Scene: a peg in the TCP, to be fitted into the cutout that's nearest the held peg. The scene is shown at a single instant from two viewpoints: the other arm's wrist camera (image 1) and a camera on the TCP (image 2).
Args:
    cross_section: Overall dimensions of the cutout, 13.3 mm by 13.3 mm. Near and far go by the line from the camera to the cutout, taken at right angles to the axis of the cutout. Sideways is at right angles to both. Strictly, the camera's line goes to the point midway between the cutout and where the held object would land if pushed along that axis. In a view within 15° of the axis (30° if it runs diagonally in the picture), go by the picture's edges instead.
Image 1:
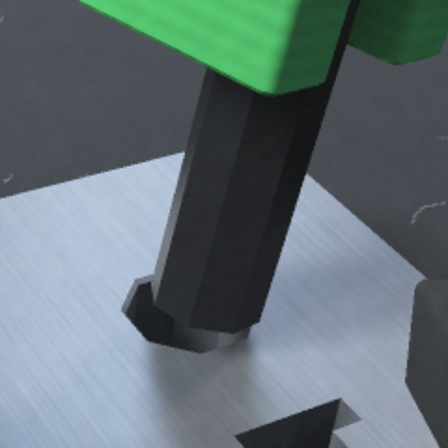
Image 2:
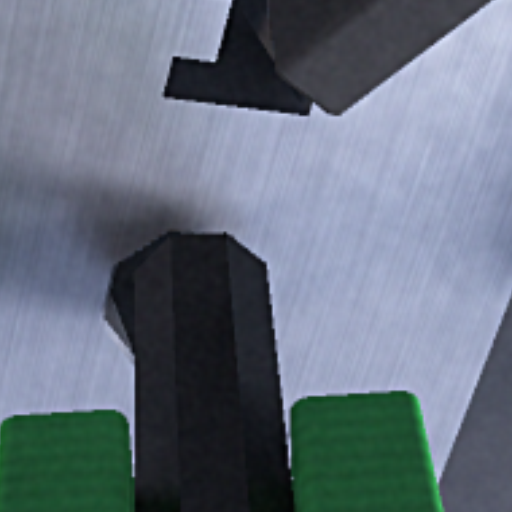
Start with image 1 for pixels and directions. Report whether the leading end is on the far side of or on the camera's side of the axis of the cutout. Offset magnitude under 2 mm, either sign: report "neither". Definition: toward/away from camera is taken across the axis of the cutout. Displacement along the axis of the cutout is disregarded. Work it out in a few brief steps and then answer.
Image 1: leading end at (204, 302), cutout at (189, 308)
Image 2: leading end at (201, 291), cutout at (182, 301)
Let g be the gap along the axis, d the offset away from image 1's camera, and s the offset to the right in image 1
s ≈ 1.6 mm
In image 1 it looks 0.8 mm out along the axis: 0.79 g + 0.62 d = 0.8
In image 2 it looks 1.9 mm across the axis (right is positive): -0.94 d - 0.34 s = 1.9
Solving: g = 3.1 mm, d = -2.6 mm
So: Camera's side
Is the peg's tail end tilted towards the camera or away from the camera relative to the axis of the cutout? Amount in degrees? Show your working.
If it were straight, the peg would be seen about 52° from end-on
It's seen about 62° from end-on
Its tail end leans 62 - 52 = 10° away from the camera, so its leading end points towards the camera
So: Away, 10°
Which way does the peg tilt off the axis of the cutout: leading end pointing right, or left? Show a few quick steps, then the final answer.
Leading end at (204, 302)
20 mm back along its center line: (253, 132)
If it were straight, that would be at (226, 142)
The difference has a component of 26.0 px right
At about 10.14 px/mm, that's 26.0 / 10.14 = 2.6 mm
Its tail end leans asin(2.6 / 20) = 7° that way, so its leading end points left
So: Left
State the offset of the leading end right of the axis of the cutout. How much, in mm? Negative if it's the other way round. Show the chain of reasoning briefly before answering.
Leading end at (204, 302), cutout at (189, 308)
Gap along the axis ≈ 3.1 mm
Pushed straight in, it lands at (201, 324)
Its miss has a component of 14.1 px right
Scale that way ≈ 9.09 px/mm
Offset = 14.1 / 9.09 = 1.6 mm
So: +1.6
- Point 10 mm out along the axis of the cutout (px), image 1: (198, 234)
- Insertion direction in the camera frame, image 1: [-0.05, 0.75, 0.66]
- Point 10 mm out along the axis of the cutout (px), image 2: (208, 362)
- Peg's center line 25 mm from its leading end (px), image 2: (212, 465)
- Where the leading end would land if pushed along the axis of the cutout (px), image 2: (193, 272)
